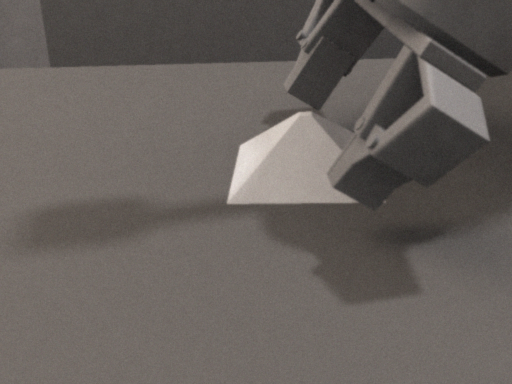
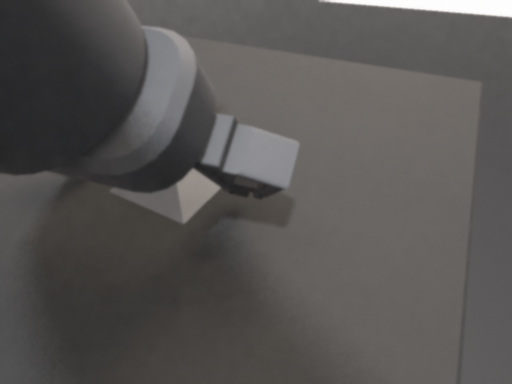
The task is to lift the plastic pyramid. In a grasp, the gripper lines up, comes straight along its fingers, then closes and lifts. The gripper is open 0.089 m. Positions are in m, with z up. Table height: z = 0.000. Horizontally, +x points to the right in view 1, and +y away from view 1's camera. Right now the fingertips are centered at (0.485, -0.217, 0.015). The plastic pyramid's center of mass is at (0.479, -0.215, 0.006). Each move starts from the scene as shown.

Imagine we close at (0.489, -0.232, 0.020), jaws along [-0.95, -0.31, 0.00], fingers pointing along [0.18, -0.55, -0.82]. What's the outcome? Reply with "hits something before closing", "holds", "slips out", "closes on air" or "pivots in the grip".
slips out

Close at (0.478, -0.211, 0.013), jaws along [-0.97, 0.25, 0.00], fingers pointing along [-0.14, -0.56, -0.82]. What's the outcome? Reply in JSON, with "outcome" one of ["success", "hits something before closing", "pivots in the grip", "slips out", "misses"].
{"outcome": "slips out"}

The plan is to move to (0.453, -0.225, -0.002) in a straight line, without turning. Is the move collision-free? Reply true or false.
false

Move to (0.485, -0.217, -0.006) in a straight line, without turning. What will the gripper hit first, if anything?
The table

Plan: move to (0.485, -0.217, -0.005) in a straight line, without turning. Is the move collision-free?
No.
